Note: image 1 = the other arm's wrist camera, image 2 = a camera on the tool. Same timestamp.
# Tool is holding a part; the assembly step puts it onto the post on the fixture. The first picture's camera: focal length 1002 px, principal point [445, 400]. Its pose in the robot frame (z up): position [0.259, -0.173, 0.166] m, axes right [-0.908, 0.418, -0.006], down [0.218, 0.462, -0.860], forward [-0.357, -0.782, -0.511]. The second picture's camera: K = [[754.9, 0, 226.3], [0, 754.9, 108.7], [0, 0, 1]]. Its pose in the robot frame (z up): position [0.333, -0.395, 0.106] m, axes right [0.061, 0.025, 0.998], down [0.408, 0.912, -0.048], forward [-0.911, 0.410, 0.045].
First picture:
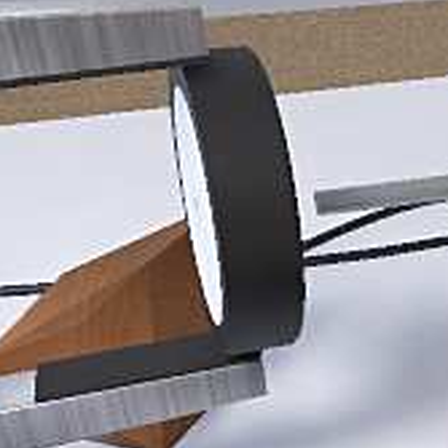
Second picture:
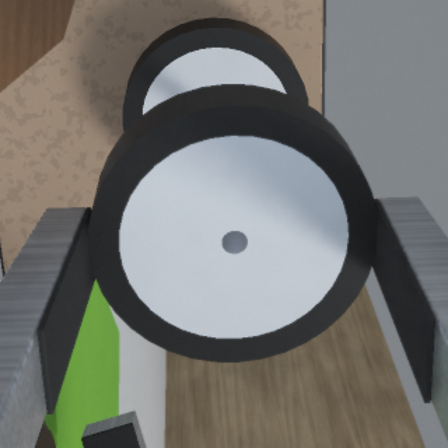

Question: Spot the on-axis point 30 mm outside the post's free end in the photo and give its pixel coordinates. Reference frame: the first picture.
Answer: [120, 228]

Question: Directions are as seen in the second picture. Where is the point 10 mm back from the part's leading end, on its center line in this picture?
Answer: [234, 237]

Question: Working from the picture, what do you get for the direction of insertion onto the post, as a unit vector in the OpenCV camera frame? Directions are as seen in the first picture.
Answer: [0.94, -0.18, 0.30]

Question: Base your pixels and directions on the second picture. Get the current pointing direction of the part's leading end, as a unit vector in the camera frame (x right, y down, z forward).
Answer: [-0.06, -0.34, 0.94]

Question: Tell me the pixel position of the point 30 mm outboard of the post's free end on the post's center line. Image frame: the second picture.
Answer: [242, 312]

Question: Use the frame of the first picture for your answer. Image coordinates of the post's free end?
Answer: [317, 203]

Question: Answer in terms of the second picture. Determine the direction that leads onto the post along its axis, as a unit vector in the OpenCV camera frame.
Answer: [-0.06, -0.34, 0.94]

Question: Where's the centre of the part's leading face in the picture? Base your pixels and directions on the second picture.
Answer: [230, 209]

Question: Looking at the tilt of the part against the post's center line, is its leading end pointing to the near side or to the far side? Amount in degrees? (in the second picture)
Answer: 0 degrees

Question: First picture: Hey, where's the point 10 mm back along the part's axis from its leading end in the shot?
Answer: [206, 207]

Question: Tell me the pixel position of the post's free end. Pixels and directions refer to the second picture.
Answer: [229, 216]

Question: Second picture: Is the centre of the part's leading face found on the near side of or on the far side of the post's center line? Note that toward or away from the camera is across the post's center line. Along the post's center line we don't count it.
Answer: Near side

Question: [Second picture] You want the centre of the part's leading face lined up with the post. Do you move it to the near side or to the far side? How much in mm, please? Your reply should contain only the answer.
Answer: Far side, 4.9 mm

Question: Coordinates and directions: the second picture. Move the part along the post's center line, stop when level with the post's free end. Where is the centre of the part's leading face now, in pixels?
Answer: [228, 192]

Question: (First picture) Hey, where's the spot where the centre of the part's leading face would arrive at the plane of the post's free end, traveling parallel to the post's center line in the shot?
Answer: [309, 194]

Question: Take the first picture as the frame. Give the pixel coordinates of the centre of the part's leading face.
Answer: [270, 199]
